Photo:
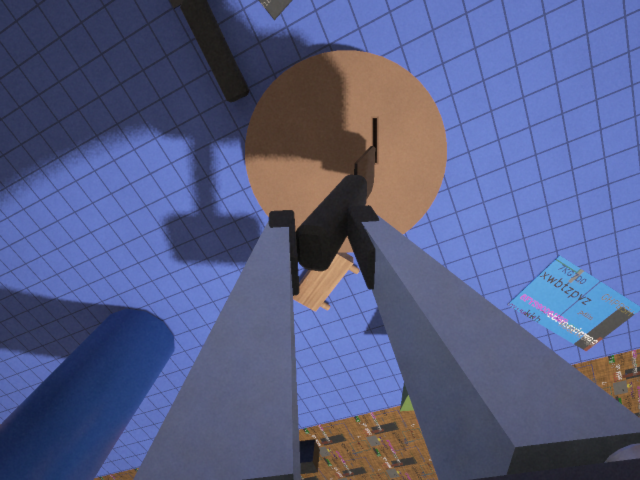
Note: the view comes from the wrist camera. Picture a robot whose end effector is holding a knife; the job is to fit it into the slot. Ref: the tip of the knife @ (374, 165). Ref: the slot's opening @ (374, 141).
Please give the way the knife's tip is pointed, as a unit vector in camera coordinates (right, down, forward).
[0.30, -0.42, 0.85]
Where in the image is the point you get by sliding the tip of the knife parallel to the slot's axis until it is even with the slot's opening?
(372, 159)
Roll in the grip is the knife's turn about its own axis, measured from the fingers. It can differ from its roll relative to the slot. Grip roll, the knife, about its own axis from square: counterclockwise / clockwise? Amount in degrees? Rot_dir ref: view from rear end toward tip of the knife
0°
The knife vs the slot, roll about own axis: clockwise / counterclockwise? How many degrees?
Clockwise, 3°
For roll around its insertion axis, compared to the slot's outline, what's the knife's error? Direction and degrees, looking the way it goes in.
Clockwise 3°
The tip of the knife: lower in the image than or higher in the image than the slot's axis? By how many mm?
Lower, 10.6 mm
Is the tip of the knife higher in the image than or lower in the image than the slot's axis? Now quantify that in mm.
Lower, 10.6 mm
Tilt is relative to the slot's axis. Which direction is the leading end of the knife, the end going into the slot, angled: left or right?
right
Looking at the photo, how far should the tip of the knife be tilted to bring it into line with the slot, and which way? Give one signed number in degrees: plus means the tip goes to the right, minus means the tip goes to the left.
-13°
